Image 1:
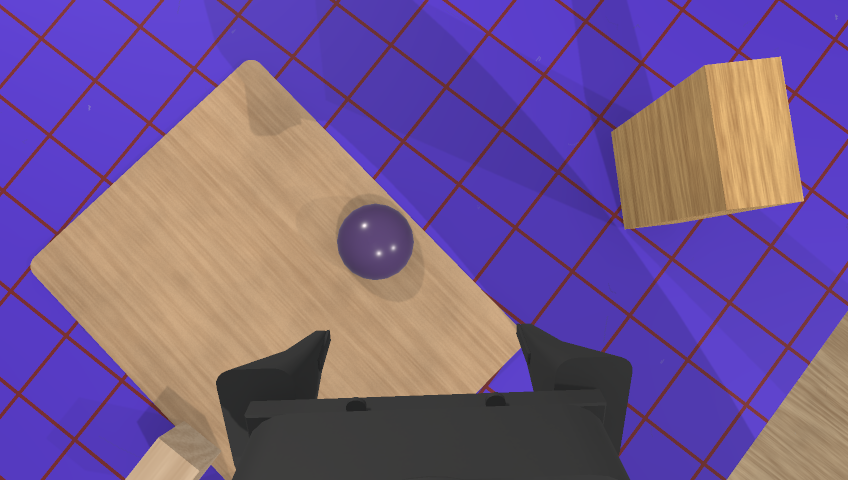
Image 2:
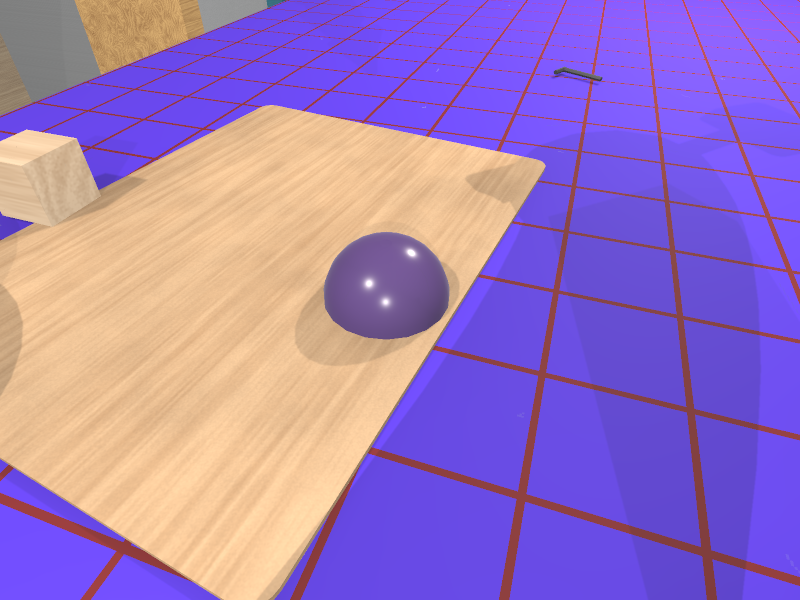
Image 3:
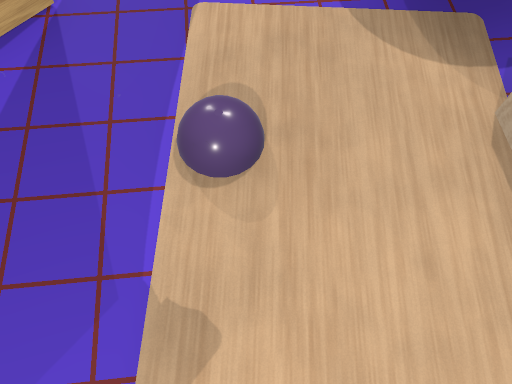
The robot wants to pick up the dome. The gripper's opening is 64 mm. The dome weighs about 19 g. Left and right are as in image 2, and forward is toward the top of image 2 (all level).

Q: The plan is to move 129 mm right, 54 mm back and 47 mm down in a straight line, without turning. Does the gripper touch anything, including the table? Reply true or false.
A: true
